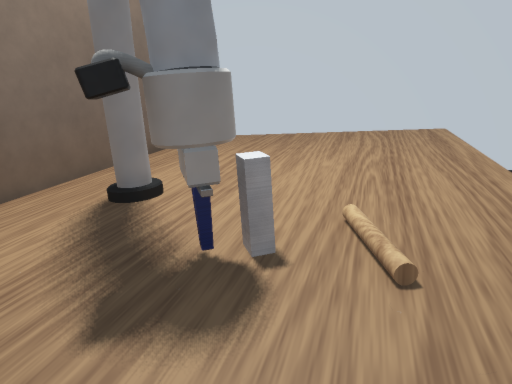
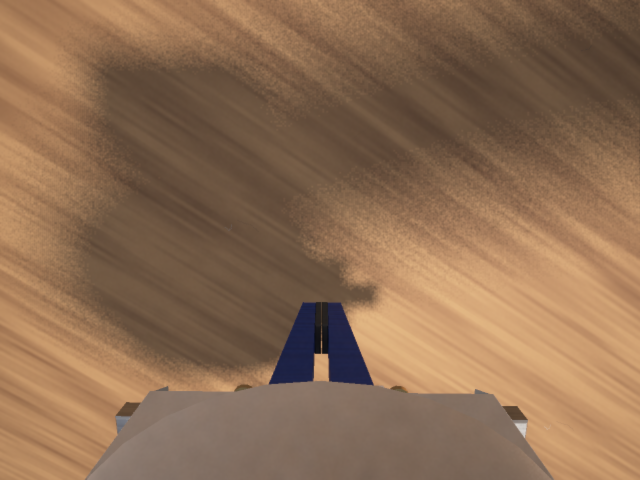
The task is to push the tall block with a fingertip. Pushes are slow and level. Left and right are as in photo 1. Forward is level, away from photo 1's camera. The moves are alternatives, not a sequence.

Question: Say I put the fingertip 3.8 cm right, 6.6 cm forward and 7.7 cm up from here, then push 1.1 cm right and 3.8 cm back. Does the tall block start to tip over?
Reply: Yes

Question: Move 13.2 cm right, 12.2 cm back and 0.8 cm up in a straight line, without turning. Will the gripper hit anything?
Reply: No

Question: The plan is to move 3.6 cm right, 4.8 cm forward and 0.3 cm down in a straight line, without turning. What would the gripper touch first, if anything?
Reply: The tall block

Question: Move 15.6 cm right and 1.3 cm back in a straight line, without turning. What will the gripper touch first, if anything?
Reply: The tall block
